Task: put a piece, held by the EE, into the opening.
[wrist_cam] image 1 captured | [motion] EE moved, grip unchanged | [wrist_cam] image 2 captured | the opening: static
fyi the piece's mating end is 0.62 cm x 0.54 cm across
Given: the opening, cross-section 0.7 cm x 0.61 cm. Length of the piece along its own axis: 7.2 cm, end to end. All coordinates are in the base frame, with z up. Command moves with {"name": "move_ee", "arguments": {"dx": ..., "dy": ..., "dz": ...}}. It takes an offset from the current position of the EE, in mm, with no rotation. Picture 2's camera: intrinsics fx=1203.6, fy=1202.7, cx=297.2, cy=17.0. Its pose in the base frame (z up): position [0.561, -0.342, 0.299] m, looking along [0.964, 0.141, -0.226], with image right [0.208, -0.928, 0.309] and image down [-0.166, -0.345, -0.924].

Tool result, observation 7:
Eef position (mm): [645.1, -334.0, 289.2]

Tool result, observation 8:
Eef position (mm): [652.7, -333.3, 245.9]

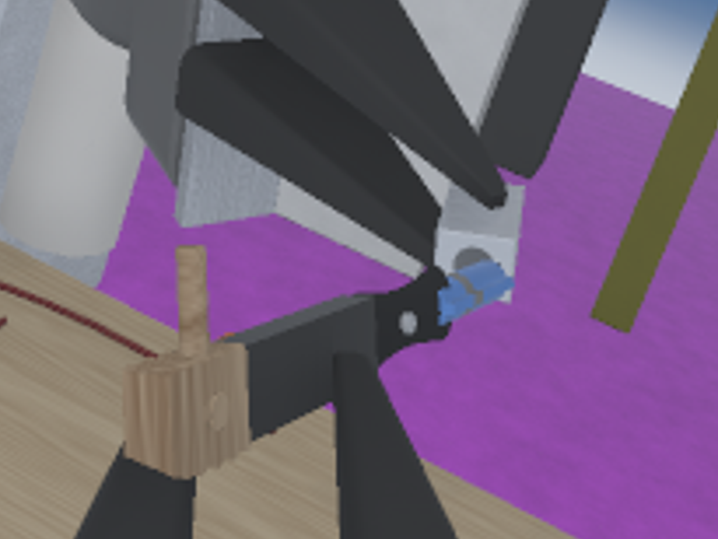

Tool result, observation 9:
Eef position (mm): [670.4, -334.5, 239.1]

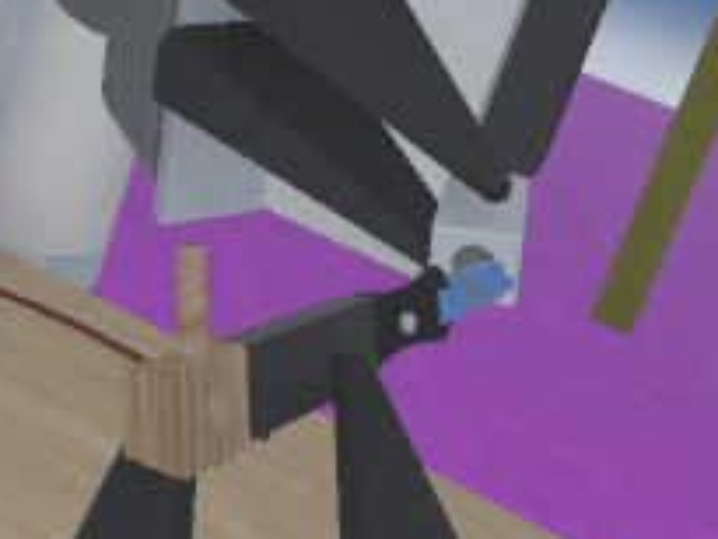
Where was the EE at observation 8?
[652.7, -333.3, 245.9]
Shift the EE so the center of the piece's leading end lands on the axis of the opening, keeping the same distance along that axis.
{"name": "move_ee", "arguments": {"dx": 0.0, "dy": 2.3, "dz": -0.5}}
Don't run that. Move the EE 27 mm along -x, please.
{"name": "move_ee", "arguments": {"dx": -27.0, "dy": 0.0, "dz": 0.0}}
